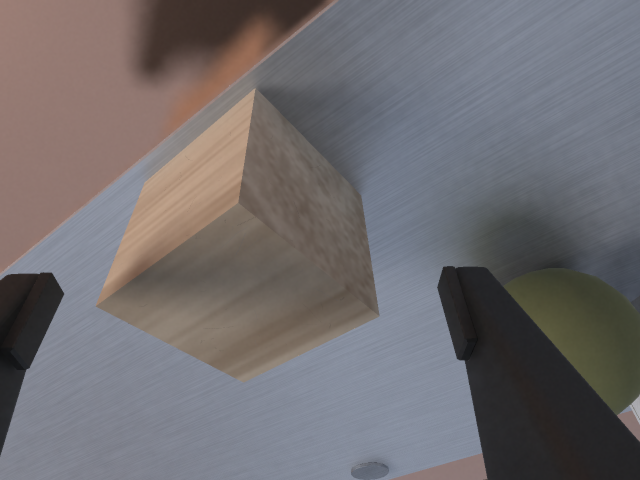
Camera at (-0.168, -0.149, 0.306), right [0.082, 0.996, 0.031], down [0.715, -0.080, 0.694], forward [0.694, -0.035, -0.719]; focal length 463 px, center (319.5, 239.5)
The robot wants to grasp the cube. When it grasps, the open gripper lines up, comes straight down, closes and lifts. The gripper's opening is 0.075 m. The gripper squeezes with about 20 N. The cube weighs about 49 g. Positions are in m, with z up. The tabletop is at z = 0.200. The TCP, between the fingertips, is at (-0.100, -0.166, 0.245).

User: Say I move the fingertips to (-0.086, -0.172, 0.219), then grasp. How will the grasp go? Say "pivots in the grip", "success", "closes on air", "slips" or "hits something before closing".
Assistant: success
